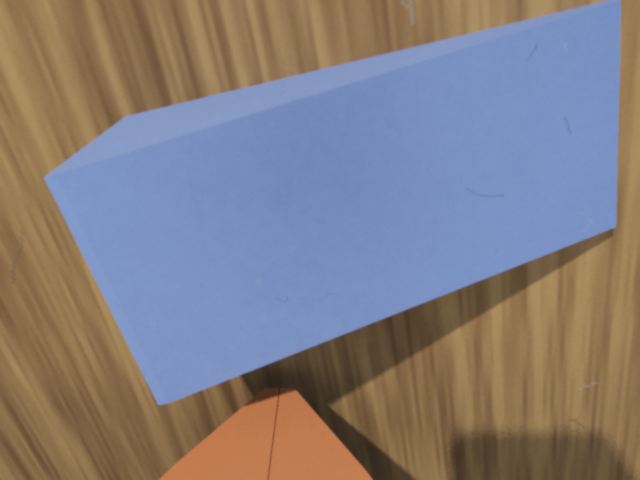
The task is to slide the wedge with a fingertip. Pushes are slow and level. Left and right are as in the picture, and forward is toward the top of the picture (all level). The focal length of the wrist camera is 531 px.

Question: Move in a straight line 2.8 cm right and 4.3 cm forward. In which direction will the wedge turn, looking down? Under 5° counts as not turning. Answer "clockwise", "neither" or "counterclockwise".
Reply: counterclockwise
